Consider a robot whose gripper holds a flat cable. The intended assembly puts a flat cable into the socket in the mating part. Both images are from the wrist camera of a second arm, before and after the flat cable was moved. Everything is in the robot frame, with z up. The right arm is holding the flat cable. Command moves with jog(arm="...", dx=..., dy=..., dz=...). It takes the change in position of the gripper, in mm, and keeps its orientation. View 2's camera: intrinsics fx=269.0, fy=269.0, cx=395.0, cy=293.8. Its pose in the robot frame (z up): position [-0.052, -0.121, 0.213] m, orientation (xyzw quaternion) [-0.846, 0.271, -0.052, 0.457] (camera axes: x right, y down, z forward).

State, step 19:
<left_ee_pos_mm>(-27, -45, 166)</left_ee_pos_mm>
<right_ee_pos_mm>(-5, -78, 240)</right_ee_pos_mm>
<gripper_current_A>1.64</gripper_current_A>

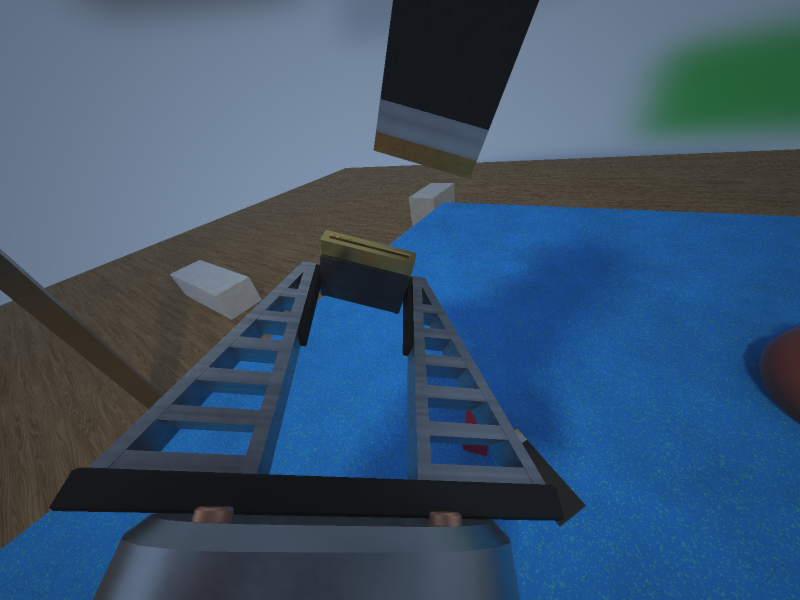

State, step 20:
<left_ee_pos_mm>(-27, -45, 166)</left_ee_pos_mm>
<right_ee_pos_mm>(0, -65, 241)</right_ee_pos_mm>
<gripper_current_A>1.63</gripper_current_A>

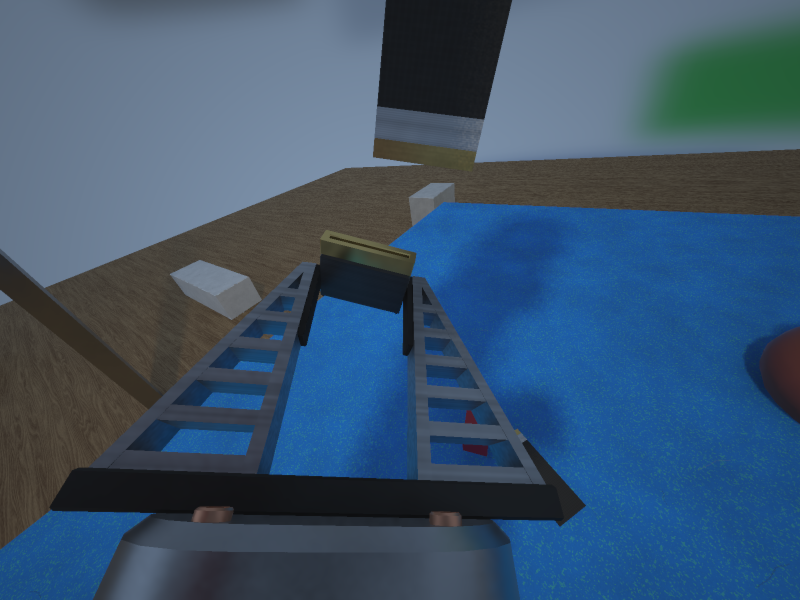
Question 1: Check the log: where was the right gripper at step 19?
(-5, -78, 240)
